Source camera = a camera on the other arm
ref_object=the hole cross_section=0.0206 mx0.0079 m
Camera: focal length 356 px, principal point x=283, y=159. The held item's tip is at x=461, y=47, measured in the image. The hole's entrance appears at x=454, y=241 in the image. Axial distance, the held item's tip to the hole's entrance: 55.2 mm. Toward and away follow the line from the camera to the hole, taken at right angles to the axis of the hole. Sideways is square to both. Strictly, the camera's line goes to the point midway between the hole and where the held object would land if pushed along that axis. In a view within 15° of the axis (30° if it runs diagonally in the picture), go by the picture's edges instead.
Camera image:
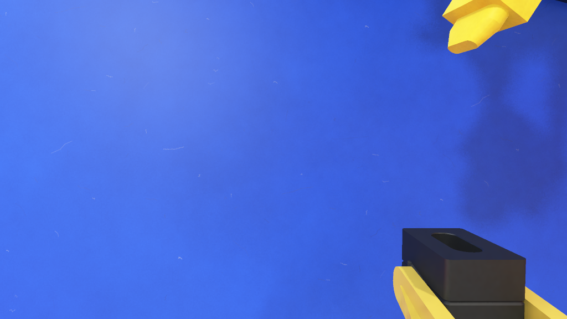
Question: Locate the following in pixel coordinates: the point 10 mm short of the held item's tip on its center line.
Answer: x=482, y=16
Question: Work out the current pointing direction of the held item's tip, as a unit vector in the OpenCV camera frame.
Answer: [-0.54, 0.84, 0.04]
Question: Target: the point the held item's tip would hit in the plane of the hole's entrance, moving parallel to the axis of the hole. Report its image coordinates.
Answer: x=457, y=244
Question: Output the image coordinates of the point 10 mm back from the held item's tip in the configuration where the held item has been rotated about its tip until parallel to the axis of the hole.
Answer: x=462, y=10
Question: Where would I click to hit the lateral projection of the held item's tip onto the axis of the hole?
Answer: x=458, y=50
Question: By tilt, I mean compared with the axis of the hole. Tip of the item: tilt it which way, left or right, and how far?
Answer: 29° to the right
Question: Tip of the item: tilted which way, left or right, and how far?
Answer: 29° to the left
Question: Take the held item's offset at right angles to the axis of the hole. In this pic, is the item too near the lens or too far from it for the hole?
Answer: Too near
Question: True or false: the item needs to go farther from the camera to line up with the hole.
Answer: True
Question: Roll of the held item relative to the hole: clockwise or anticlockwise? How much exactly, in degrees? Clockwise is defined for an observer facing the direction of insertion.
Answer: Anticlockwise, 8°
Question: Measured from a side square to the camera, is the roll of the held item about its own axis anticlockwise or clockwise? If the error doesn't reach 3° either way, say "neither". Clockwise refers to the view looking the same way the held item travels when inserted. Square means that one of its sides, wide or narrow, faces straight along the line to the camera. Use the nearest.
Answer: Anticlockwise
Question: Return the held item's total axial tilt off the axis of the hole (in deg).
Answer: 32°
